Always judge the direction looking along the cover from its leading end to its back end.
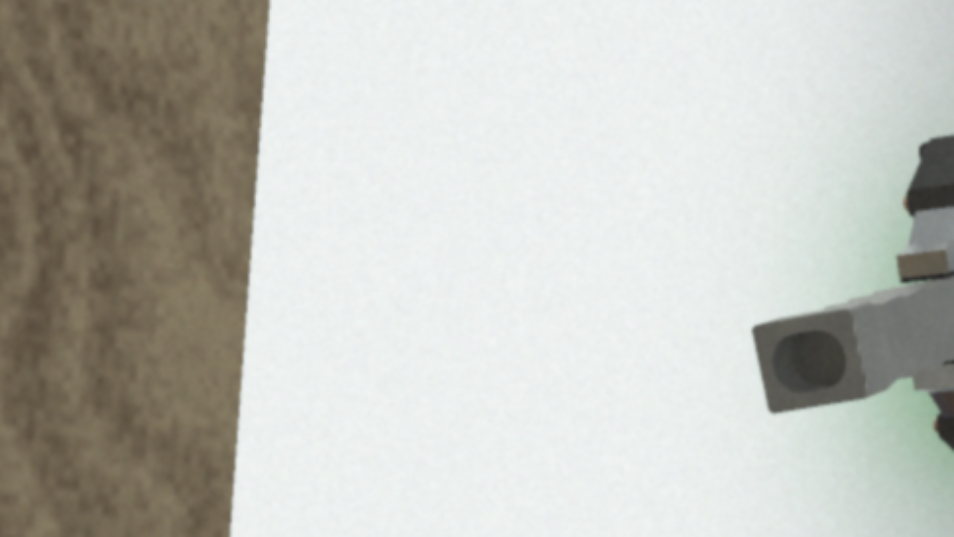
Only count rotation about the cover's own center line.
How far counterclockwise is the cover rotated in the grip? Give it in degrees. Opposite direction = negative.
4.0
